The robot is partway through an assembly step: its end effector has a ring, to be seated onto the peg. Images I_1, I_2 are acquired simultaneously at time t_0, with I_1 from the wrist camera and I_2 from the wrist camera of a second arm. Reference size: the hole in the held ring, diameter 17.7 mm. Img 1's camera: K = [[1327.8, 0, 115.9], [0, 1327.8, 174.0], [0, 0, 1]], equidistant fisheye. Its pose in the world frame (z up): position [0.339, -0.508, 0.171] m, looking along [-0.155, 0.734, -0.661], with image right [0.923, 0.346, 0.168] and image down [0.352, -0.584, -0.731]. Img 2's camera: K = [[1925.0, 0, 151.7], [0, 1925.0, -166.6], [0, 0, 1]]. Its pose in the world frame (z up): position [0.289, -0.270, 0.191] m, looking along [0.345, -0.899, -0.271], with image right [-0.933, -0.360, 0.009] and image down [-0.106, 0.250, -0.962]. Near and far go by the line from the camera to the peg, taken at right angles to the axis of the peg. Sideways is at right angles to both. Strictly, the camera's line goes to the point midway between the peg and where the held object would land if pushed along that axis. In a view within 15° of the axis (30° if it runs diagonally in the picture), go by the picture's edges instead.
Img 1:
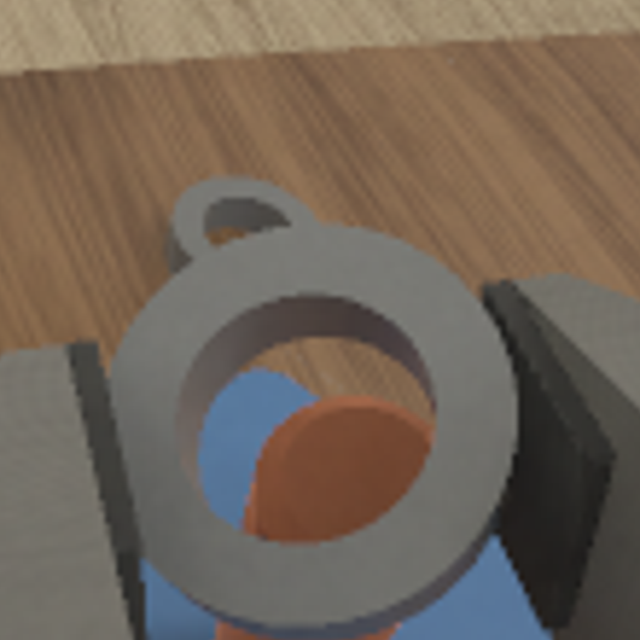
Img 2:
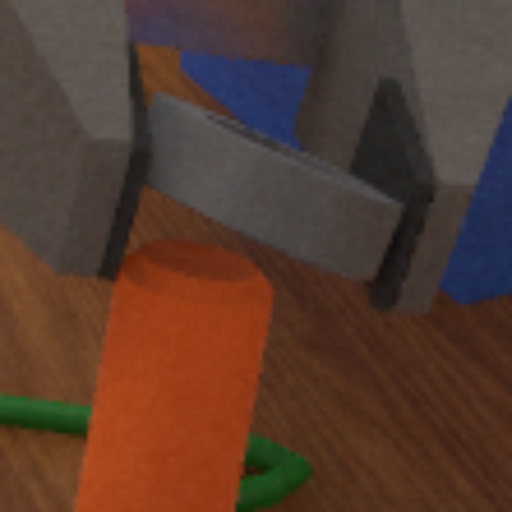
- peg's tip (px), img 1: (363, 479)
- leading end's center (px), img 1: (317, 450)
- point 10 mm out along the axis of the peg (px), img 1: (387, 421)
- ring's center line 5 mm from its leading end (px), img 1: (309, 430)
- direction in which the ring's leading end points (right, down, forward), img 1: [0.25, 0.47, 0.85]
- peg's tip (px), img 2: (199, 259)
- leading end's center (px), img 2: (246, 222)
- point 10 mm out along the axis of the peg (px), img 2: (215, 168)
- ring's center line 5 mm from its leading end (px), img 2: (266, 178)
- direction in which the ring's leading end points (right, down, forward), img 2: [-0.41, 0.91, -0.07]
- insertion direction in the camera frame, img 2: [-0.17, 0.98, 0.08]
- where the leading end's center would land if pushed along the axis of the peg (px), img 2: (238, 267)
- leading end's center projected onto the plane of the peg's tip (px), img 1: (309, 477)
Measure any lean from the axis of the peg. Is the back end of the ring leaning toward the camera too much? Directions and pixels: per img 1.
Yes
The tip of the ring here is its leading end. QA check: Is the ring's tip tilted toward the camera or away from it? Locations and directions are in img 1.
The tip is tilted 13° away from the camera.
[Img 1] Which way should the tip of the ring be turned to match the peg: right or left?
Left
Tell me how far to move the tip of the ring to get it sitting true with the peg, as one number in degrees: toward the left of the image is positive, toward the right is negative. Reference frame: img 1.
10°
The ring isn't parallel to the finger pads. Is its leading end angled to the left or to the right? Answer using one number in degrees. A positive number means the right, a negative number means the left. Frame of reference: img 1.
+16
